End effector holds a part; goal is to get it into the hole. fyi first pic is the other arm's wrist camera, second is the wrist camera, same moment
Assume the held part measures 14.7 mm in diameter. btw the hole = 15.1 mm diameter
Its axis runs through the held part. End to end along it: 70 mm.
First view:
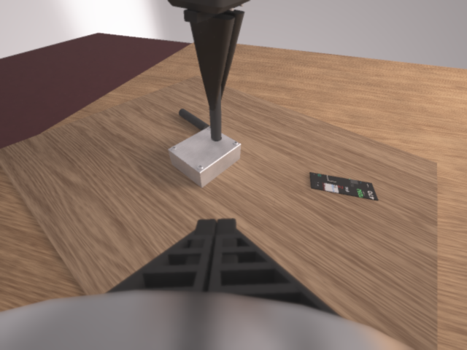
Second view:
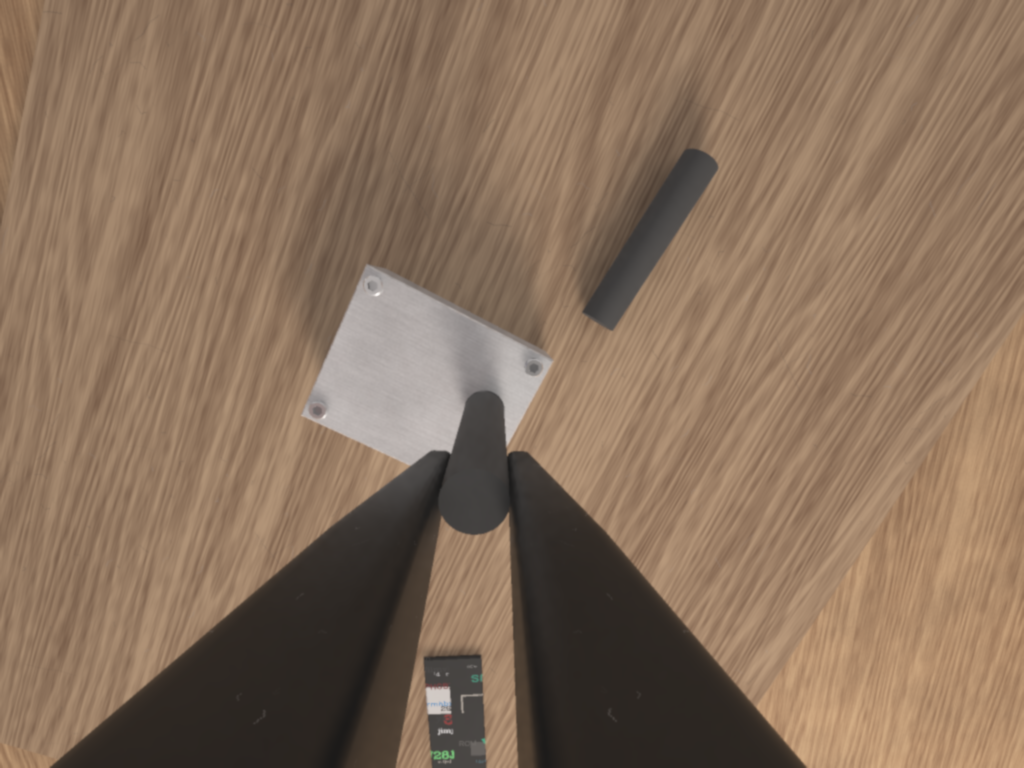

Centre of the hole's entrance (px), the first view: (216, 138)
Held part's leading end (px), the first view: (216, 136)
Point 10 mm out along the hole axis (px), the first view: (216, 132)
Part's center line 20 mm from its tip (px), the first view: (215, 124)
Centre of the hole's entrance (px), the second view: (484, 410)
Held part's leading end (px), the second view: (484, 411)
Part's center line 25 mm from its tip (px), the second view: (481, 432)
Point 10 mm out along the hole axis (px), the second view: (483, 417)
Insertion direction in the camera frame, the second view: [-0.02, -0.21, 0.98]
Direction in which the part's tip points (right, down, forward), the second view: [-0.02, -0.21, 0.98]
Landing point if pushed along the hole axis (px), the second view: (484, 409)
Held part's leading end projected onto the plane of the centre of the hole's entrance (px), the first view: (216, 138)
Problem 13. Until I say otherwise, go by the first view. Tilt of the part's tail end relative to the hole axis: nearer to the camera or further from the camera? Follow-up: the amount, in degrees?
0.0°
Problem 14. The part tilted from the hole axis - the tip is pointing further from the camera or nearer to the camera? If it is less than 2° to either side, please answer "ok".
ok
